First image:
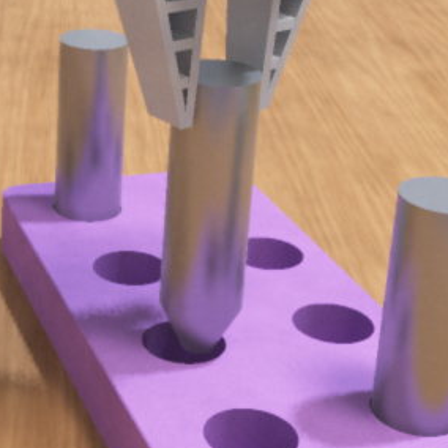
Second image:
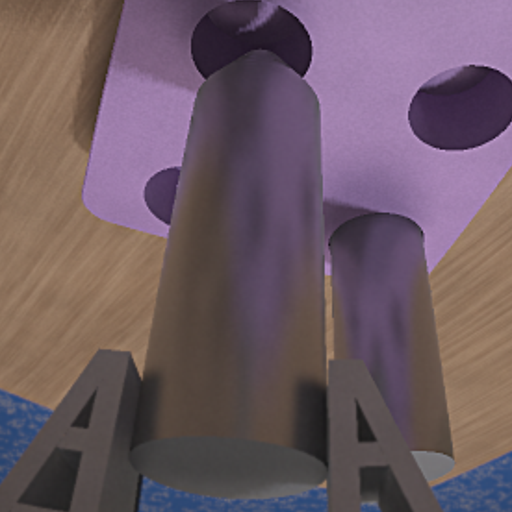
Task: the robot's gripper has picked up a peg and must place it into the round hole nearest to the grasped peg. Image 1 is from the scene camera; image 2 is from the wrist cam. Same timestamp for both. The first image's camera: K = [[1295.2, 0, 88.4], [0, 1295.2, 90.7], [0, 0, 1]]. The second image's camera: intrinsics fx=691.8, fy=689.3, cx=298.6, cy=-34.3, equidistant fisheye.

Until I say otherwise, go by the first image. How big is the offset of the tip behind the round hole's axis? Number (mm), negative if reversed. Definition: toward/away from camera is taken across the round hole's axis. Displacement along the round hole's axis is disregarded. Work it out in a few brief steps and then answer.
The first image: tip at [197, 345], round hole at [183, 341]
The second image: tip at [261, 67], round hole at [251, 51]
Let g be the gap along the axis, d the offset away from the first image's camera, and s the offset to the right in the first image
s ≈ 4.2 mm
In the first image it looks -0.7 mm out along the axis: 0.87 g + 0.5 d = -0.7
In the second image it looks 3.2 mm out along the axis: 0.58 g - 0.66 d + 0.47 s = 3.2
Solving: g = 0.2 mm, d = -1.7 mm
Answer: -1.7
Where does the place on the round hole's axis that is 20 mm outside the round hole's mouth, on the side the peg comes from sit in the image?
[187, 283]
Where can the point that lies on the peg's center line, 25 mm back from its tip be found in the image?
[203, 271]
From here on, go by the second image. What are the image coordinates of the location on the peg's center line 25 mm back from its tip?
[253, 147]
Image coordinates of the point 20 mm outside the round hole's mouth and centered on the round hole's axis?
[244, 112]
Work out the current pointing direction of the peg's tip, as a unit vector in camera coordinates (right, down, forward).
[0.01, -0.48, 0.88]
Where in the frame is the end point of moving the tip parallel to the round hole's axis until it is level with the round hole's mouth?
[261, 67]
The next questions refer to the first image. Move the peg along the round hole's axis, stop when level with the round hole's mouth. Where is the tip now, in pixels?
[197, 345]
